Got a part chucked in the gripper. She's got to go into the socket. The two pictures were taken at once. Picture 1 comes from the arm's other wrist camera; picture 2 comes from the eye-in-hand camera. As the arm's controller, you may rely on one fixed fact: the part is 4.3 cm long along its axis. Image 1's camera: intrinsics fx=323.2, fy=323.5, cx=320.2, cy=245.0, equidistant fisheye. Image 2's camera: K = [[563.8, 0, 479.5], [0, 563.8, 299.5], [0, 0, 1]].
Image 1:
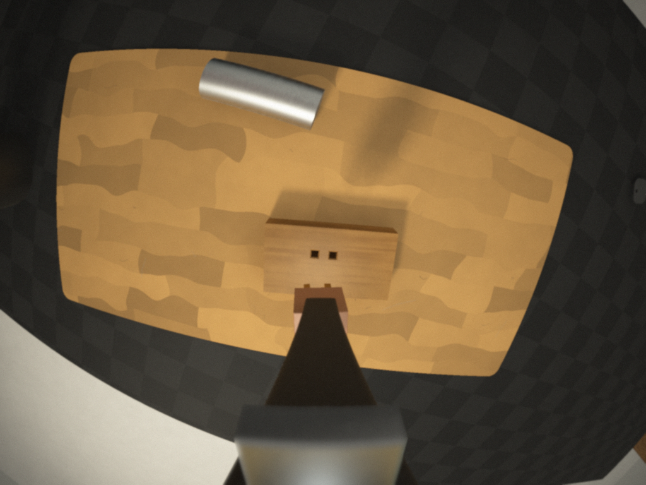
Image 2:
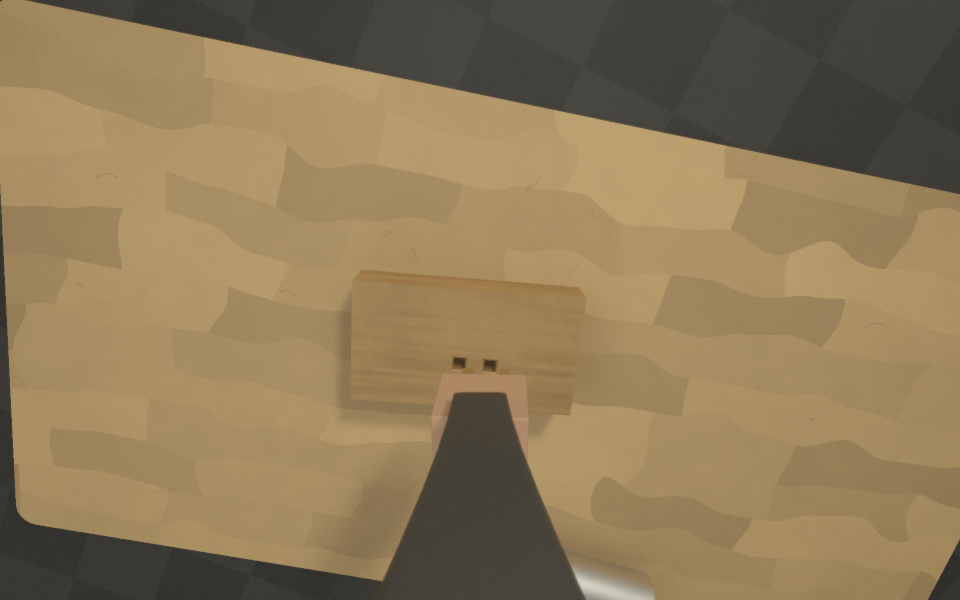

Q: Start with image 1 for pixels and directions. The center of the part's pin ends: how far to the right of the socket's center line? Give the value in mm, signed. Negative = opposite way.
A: -4.5

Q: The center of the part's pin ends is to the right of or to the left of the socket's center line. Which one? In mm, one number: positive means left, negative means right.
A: 4.5

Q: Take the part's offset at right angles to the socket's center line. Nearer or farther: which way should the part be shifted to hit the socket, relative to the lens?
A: Nearer

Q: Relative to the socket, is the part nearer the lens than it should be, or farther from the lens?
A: Farther

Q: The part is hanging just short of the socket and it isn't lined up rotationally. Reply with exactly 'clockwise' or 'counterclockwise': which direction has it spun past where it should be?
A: counterclockwise
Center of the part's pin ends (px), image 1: (317, 286)
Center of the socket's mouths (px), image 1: (323, 254)
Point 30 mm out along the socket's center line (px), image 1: (324, 271)
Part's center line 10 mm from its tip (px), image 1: (317, 294)
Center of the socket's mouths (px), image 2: (474, 365)
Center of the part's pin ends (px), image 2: (486, 373)
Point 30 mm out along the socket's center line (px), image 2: (473, 401)
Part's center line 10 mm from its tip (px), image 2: (484, 386)
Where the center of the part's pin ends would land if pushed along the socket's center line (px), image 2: (485, 341)
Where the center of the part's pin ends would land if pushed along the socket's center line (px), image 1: (317, 268)
